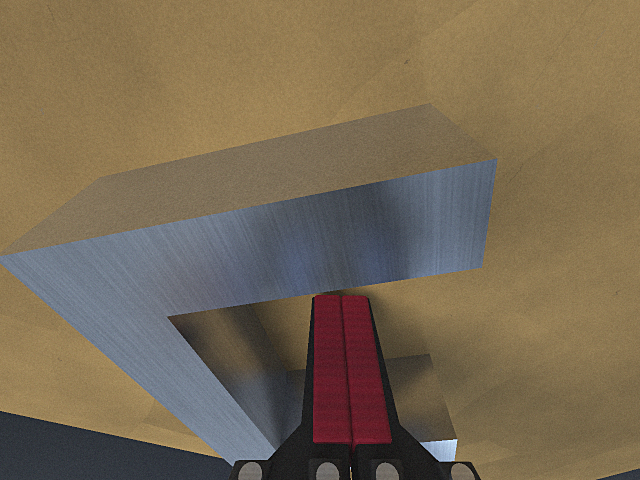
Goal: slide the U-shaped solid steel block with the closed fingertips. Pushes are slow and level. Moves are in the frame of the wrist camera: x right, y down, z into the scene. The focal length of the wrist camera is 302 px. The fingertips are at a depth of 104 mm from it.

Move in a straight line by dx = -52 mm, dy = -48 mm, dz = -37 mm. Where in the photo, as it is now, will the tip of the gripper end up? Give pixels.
[118, 136]

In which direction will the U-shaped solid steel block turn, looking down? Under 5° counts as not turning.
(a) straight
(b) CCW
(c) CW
b

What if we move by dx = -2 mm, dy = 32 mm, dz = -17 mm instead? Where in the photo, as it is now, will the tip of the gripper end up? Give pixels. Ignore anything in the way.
[337, 434]
